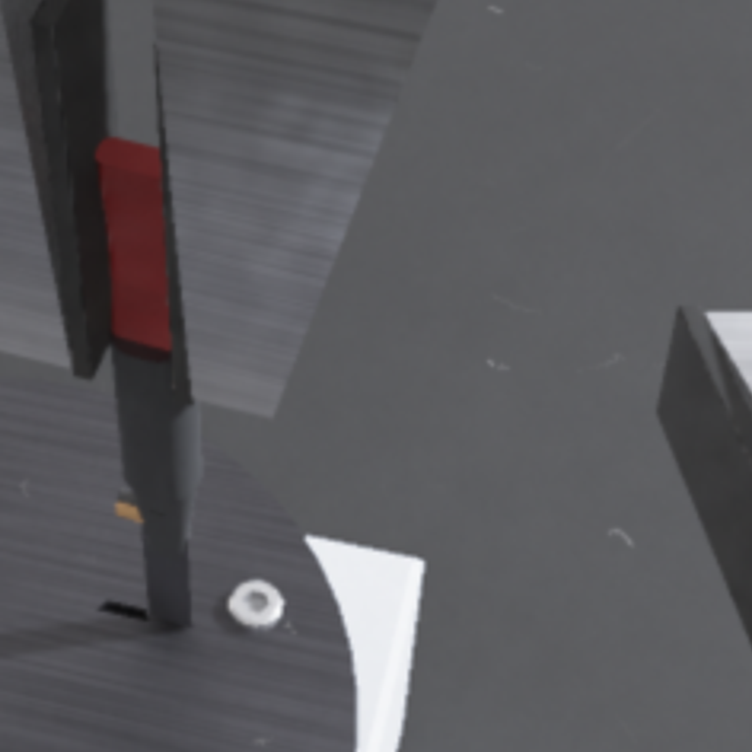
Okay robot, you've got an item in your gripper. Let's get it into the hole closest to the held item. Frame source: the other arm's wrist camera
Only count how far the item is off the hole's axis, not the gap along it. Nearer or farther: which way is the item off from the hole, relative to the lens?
Nearer

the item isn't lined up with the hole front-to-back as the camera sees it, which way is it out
forward, toward the camera

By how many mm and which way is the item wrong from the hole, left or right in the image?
4 mm right

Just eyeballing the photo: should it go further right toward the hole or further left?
It should go further left.
